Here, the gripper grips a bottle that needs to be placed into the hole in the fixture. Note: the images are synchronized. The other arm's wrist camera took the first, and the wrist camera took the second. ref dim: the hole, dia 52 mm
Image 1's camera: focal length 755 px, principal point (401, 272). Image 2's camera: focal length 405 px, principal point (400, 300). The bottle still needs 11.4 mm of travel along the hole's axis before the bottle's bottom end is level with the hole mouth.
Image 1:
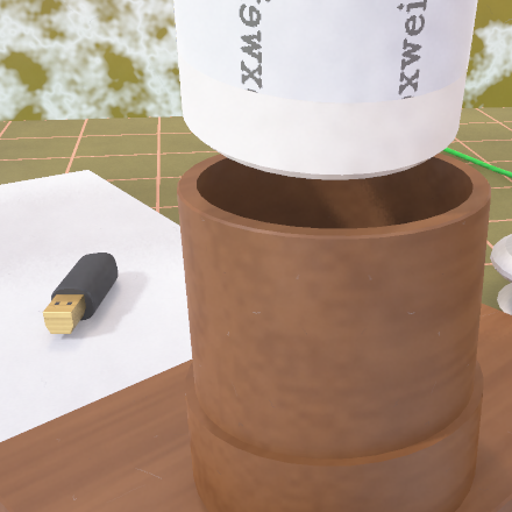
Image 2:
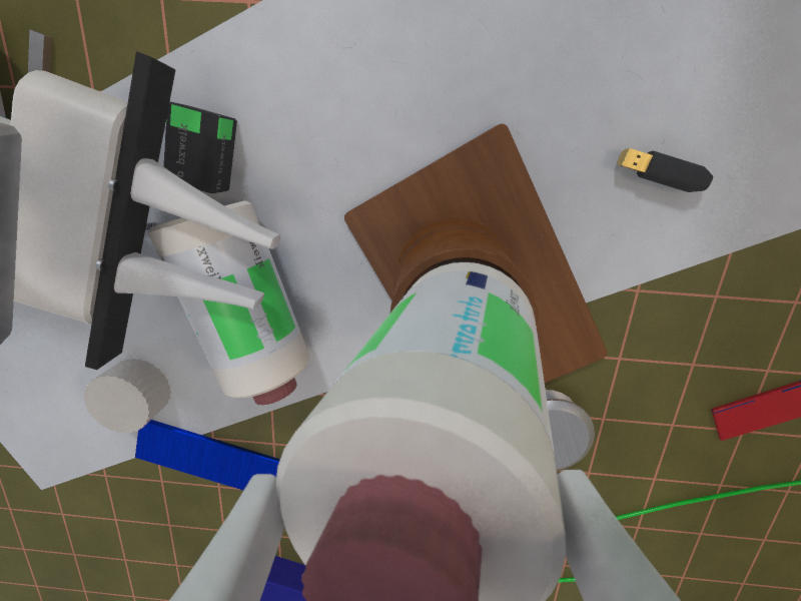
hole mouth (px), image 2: (462, 320)
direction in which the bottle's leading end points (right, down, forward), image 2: [0.25, -0.32, 0.91]
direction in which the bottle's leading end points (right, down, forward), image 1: [-0.09, 0.81, 0.57]
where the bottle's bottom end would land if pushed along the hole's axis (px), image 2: (463, 314)
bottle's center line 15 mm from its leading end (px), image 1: (326, 38)
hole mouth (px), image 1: (336, 178)
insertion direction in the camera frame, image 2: [0.06, -0.33, 0.94]
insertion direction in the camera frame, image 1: [-0.04, 0.91, 0.42]
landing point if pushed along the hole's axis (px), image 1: (323, 179)
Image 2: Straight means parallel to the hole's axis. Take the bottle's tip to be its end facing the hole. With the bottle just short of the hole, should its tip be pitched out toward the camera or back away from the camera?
Out toward the camera
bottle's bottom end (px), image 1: (323, 119)
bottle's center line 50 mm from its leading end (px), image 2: (445, 397)
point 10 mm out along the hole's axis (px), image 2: (464, 330)
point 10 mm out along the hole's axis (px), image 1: (336, 127)
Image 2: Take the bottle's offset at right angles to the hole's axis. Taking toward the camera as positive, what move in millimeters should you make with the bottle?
-2.5 mm
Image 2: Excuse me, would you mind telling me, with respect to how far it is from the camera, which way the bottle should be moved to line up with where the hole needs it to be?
Farther from the camera
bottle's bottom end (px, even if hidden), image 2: (465, 326)
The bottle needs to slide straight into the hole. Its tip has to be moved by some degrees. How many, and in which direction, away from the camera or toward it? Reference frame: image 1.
11 degrees, toward the camera.
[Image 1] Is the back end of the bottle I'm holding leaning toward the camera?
Yes.
